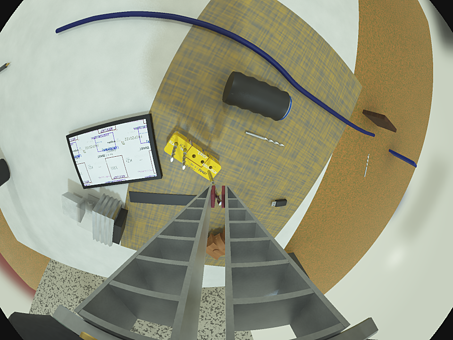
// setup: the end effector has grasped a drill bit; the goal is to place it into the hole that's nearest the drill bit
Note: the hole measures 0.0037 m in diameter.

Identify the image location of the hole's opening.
(210, 167)
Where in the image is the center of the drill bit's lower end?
(208, 171)
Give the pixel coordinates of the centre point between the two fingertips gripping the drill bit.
(218, 191)
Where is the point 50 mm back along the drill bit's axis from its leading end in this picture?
(218, 199)
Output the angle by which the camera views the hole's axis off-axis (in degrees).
25°
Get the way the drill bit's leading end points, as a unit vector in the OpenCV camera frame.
[-0.24, -0.39, 0.89]
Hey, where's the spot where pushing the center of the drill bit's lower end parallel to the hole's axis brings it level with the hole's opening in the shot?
(207, 167)
